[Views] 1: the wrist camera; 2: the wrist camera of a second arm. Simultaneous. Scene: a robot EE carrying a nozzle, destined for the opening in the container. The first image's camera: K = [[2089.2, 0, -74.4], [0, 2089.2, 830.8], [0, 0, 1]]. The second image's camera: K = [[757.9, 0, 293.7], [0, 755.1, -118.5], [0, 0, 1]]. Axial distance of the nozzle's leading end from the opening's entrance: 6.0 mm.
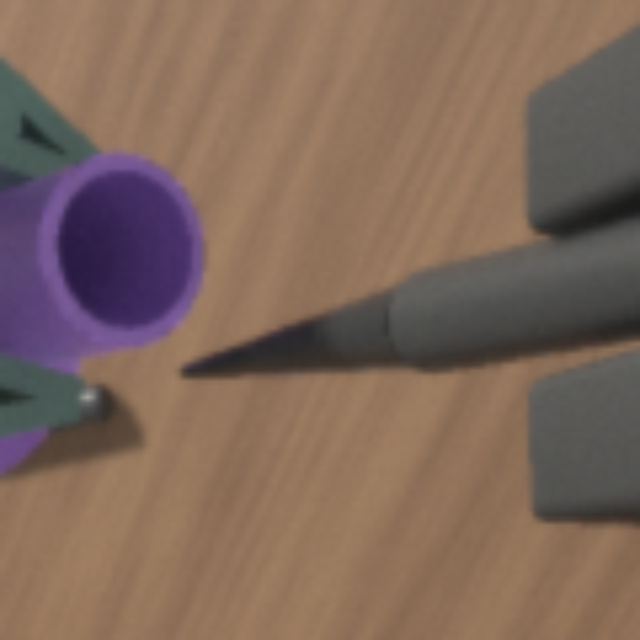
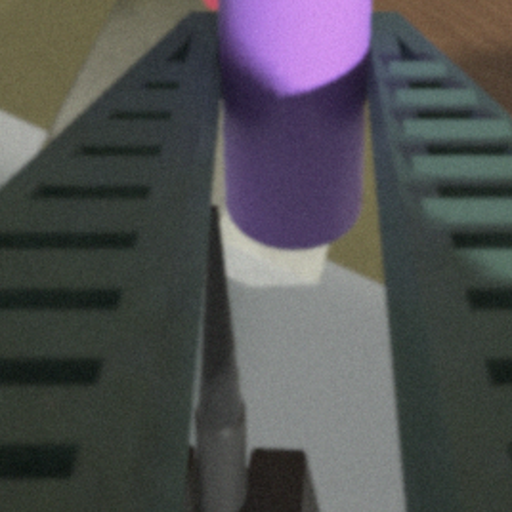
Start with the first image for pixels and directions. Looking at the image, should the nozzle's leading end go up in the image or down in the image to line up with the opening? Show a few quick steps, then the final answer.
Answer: Leading end at (184, 372), opening at (125, 250)
Gap along the axis ≈ 6.0 mm
Pushed straight in, it lands at (151, 378)
Its miss has a component of 130.6 px down in the image
Scale that way ≈ 10.96 px/mm
Offset = 130.6 / 10.96 = 11.9 mm
=> Up
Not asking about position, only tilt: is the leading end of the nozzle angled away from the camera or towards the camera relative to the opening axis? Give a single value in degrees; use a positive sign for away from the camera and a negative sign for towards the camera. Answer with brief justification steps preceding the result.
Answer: If it were straight, the nozzle would be seen about 32° from end-on
It's seen about 29° from end-on
Its rear end leans 32 - 29 = 3° towards the camera, so its leading end points away from the camera
=> 3
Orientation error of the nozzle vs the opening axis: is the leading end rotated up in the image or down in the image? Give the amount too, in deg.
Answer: Down, 1°
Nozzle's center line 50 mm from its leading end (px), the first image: (532, 300)
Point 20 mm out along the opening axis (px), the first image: (243, 215)
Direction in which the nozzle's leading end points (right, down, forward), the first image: [-0.37, -0.10, 0.92]
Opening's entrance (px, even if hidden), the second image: (293, 198)
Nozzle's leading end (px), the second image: (213, 208)
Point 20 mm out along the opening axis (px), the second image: (293, 312)
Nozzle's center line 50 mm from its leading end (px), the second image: (222, 466)
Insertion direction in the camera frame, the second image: [0.00, -0.94, -0.35]
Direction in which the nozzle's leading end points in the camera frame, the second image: [0.01, -0.95, -0.31]
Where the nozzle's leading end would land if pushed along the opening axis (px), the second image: (212, 173)
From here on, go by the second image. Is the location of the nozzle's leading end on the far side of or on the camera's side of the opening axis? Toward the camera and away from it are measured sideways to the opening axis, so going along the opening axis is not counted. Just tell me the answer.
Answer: Far side
